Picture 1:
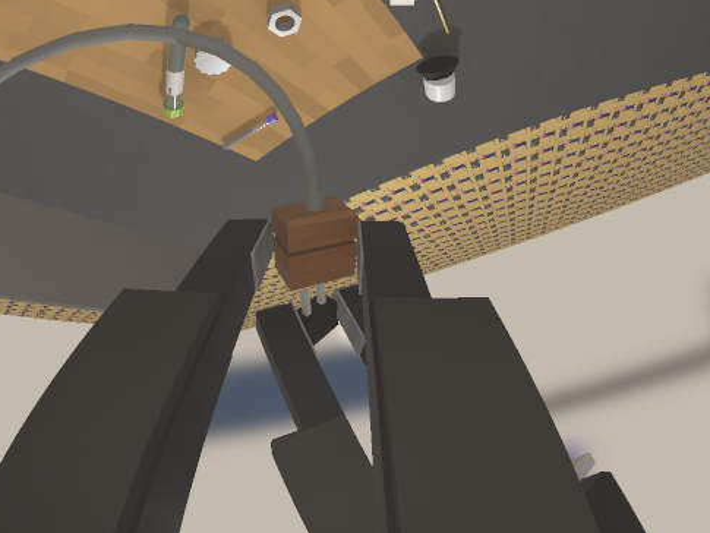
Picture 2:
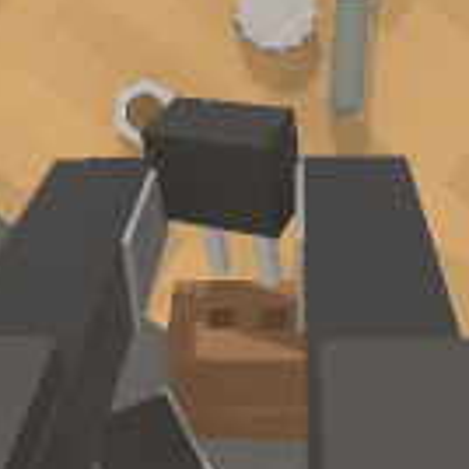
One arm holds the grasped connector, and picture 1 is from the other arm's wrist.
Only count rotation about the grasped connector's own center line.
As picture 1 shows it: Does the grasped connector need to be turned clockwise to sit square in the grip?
yes

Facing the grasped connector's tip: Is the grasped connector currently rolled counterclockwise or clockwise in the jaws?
counterclockwise

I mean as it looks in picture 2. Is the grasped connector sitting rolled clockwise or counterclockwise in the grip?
clockwise

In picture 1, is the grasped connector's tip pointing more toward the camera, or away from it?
toward

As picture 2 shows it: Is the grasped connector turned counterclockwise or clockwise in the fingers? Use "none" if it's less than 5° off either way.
clockwise
